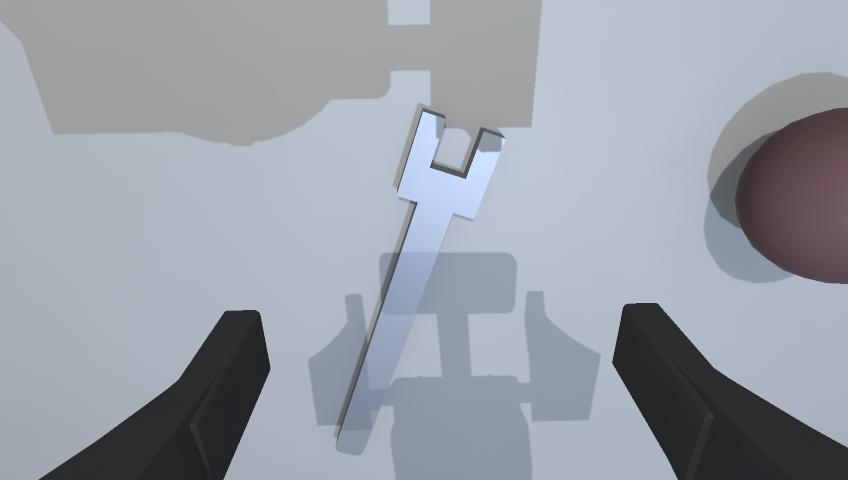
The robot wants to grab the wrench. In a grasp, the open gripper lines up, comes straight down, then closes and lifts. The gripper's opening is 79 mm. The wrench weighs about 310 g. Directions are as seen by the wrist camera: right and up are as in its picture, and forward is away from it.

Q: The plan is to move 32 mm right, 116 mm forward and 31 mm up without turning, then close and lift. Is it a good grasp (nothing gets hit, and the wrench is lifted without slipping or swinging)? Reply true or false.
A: false

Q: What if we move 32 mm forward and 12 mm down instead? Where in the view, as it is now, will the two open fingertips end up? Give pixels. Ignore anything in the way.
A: [303, 357] and [571, 352]

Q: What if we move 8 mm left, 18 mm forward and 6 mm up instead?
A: [260, 305] and [559, 299]

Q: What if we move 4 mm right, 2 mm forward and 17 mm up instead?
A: [288, 264] and [631, 258]

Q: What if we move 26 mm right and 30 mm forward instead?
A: [392, 318] and [664, 313]

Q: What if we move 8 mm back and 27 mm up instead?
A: [252, 217] and [633, 211]

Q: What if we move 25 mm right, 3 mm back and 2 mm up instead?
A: [375, 333] and [735, 326]

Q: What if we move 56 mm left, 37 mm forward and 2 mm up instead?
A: [122, 306] and [382, 302]

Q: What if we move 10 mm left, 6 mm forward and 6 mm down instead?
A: [232, 361] and [565, 354]
